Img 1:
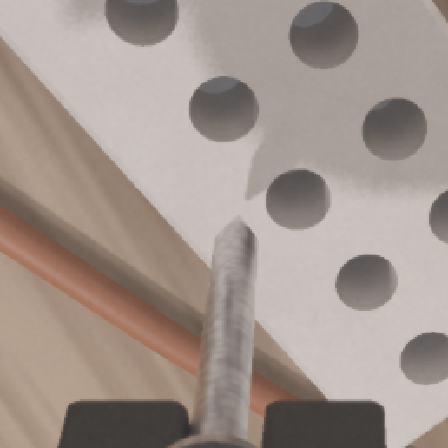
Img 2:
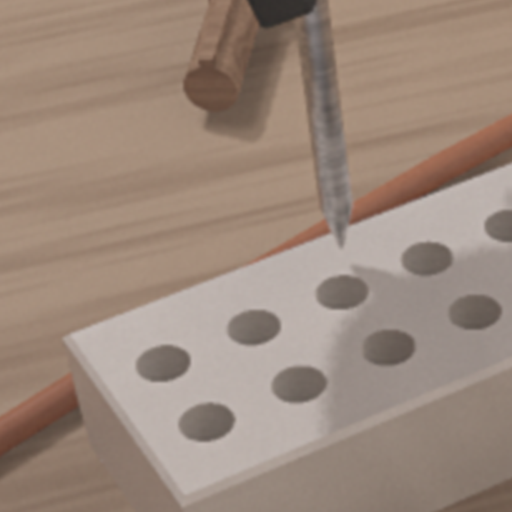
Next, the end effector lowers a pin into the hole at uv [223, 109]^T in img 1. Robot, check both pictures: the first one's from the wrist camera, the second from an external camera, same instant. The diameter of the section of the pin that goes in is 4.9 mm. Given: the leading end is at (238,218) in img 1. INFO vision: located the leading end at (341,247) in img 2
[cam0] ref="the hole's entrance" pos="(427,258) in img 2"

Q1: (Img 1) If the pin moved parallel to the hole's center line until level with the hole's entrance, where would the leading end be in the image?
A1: (237,209)
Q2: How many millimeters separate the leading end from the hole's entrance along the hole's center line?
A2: 2.5 mm
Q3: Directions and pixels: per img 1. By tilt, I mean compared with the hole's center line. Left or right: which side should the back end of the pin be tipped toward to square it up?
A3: Right
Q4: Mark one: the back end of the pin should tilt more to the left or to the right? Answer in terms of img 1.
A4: right
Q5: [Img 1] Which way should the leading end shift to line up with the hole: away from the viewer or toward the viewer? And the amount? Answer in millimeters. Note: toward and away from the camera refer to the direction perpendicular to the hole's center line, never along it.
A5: Toward, 12.2 mm
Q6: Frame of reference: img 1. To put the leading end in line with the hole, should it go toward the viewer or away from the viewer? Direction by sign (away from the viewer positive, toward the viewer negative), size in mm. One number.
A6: -12.2
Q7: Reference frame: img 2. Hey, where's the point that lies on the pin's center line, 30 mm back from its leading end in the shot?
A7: (318,62)
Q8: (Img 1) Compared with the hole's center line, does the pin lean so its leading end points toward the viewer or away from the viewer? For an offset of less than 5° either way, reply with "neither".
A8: neither
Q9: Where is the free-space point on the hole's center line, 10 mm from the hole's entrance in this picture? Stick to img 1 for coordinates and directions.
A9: (230,139)
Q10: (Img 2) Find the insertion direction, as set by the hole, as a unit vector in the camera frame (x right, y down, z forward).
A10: [-0.01, 0.66, 0.75]
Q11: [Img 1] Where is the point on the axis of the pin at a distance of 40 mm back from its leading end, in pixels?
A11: (221,406)
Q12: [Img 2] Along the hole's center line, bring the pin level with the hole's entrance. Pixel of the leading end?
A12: (343,260)
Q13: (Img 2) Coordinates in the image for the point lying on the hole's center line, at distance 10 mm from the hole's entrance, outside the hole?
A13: (422,204)
